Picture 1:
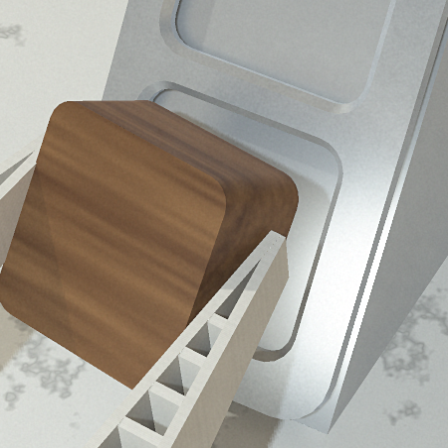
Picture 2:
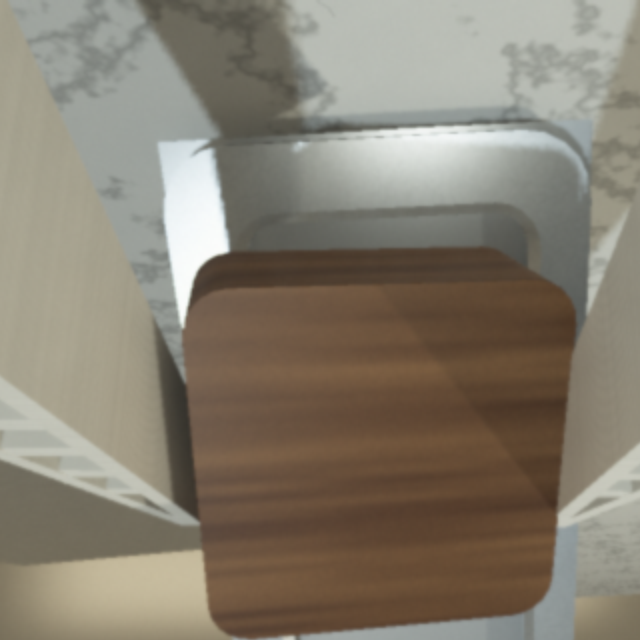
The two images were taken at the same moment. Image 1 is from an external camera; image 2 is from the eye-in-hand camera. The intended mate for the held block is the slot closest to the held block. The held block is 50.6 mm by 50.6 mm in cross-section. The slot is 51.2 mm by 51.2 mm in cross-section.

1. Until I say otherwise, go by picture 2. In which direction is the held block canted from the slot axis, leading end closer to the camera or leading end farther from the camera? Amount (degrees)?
Farther, 2 degrees

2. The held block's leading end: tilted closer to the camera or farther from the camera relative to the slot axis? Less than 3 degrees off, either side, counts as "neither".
neither

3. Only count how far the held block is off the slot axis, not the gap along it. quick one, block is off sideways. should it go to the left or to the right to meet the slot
to the right

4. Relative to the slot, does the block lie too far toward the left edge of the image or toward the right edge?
It lies too far toward the left edge.

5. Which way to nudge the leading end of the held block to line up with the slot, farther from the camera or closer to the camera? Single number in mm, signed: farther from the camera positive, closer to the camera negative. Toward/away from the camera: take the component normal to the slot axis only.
-1

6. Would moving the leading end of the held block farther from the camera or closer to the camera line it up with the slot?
Closer

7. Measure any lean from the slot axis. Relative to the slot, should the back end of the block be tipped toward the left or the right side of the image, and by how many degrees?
Toward the left side, 11 degrees

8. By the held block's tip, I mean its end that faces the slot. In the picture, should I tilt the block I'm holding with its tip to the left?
No

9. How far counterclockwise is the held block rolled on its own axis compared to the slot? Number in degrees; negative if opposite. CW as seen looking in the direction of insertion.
-4

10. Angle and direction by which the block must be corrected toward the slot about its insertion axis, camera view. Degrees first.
4° counterclockwise
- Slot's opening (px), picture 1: x=214, y=221
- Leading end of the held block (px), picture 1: x=183, y=240
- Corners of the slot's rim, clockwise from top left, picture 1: x=149, y=82, x=341, y=155, x=280, y=361, x=93, y=283
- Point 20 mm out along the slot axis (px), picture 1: x=175, y=231
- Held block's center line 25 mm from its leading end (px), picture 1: x=111, y=247
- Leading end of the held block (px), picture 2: x=360, y=407
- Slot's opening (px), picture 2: x=392, y=359
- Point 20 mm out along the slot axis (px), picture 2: x=388, y=395
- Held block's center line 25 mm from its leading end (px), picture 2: x=384, y=467
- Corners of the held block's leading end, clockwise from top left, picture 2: x=187, y=252, x=519, y=245, x=501, y=533, x=214, y=554
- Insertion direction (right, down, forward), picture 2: [0.02, -0.42, 0.91]
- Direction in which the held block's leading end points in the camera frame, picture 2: [-0.17, -0.41, 0.90]
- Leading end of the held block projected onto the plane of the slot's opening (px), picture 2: x=368, y=361
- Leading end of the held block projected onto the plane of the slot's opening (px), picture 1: x=231, y=227

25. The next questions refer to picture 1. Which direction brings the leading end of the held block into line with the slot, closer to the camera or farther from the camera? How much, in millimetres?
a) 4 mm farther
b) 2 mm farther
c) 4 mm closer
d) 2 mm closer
a

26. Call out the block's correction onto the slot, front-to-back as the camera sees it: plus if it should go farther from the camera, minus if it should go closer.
+4 mm
